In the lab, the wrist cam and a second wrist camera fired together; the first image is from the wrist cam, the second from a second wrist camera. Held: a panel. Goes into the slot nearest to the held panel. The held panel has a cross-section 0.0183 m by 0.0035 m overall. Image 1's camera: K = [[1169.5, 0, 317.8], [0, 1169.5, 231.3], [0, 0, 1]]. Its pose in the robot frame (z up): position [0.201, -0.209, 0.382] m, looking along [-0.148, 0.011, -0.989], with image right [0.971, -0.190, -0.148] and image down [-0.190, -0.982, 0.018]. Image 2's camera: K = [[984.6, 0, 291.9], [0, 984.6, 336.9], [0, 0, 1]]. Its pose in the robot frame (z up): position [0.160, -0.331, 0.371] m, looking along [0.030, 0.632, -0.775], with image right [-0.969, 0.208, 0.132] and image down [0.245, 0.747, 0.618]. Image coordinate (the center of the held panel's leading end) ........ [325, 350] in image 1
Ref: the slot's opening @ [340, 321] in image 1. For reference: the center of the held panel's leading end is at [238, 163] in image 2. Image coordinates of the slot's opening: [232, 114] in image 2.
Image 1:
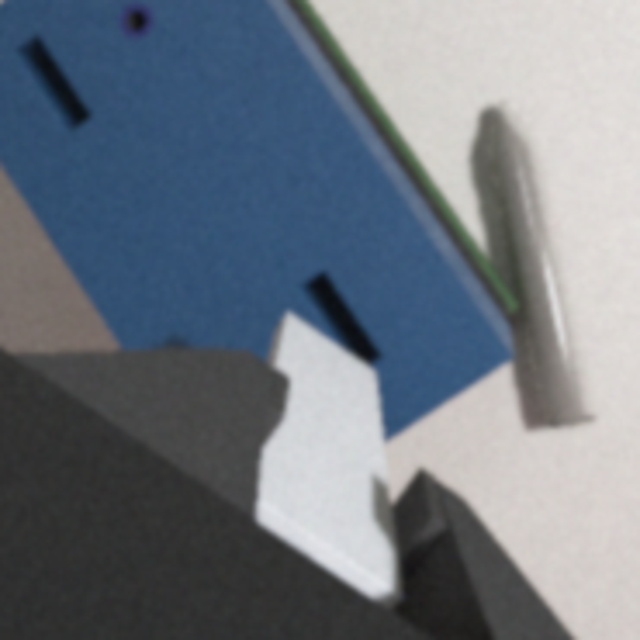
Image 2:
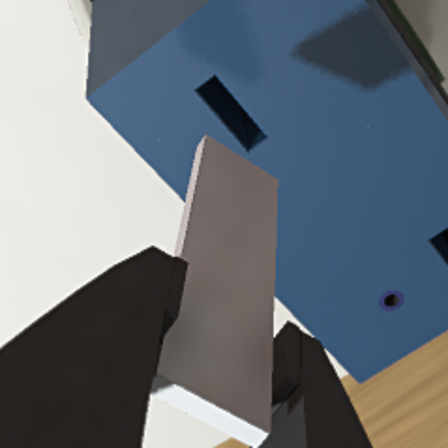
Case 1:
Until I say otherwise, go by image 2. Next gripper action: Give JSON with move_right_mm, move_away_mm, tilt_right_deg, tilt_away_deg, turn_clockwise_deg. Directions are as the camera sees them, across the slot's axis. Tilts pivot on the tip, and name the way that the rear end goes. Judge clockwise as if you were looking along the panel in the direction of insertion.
{"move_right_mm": 0.9, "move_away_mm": 2.3, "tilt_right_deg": 7, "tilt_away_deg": 7, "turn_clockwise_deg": 20}
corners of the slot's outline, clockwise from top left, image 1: [299, 286], [322, 270], [381, 357], [357, 373]
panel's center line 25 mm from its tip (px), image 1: [323, 387]
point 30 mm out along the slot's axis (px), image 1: [317, 338]
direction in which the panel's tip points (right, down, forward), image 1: [0.02, -0.13, 0.99]
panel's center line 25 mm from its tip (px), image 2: [231, 213]
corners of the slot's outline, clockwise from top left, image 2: [196, 90], [215, 75], [267, 137], [249, 151]
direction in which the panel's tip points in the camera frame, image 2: [0.00, -0.54, 0.84]
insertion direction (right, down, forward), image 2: [-0.13, -0.62, 0.77]
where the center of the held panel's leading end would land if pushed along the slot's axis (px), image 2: [227, 106]
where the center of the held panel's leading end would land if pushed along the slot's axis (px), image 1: [345, 333]

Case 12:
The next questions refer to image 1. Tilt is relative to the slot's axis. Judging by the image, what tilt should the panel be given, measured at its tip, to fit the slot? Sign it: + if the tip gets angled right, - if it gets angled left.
7.4°

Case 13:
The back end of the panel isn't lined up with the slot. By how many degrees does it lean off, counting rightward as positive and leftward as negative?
+7.4°
